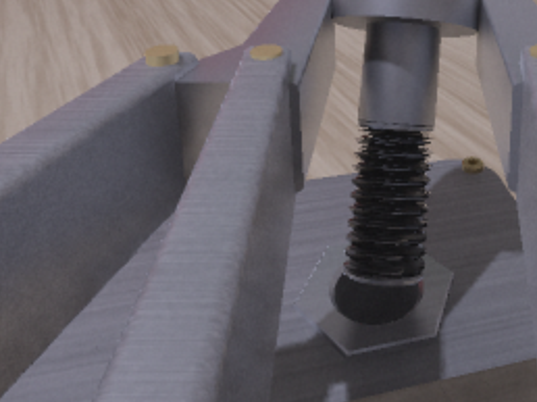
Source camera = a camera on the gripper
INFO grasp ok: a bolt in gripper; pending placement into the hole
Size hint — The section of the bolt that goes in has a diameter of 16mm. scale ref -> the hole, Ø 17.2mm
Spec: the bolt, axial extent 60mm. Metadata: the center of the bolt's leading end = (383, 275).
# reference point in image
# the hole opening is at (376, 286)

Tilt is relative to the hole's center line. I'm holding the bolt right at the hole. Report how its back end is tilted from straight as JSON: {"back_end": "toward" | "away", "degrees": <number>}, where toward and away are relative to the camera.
{"back_end": "away", "degrees": 28}
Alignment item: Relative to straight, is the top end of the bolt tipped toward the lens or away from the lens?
The top end is tipped 28° away from the lens.
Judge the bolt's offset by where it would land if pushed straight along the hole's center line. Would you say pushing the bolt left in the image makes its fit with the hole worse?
No
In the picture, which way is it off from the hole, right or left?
right
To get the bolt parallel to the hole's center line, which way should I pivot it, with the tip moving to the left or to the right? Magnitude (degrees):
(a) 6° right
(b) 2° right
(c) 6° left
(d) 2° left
a
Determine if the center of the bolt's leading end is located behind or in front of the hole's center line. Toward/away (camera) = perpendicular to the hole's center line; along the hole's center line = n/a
In front
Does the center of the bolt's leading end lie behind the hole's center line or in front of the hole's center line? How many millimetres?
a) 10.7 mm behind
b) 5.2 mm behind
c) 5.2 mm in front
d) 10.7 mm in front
c
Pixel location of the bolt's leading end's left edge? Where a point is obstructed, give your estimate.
(345, 272)
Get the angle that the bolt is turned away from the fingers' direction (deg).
118°
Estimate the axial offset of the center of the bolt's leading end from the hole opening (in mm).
7.2 mm
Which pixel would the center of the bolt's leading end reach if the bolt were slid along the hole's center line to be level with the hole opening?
(383, 306)
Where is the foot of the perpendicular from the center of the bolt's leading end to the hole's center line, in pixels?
(376, 255)
